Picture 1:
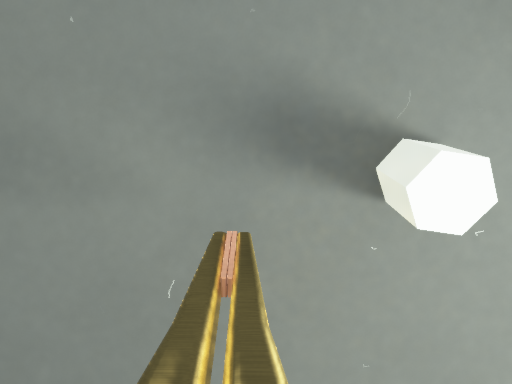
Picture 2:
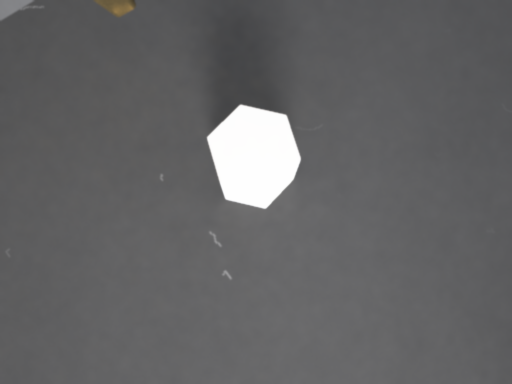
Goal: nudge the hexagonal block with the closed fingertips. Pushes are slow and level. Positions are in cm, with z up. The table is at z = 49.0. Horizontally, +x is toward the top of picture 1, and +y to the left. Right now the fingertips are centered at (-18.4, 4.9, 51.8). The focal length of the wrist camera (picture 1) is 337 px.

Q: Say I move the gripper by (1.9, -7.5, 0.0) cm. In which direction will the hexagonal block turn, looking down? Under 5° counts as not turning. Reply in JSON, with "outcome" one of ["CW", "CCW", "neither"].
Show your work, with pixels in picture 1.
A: The push goes from (232, 239) to (424, 194).
In picture 1, it goes mostly right.
The center of mass is at (430, 182). Projected to the push's height, it's at (443, 190).
The push's line passes through the center of mass.
Pushing right, through the center of mass, slides it with almost no turn.
Answer: {"outcome": "neither"}
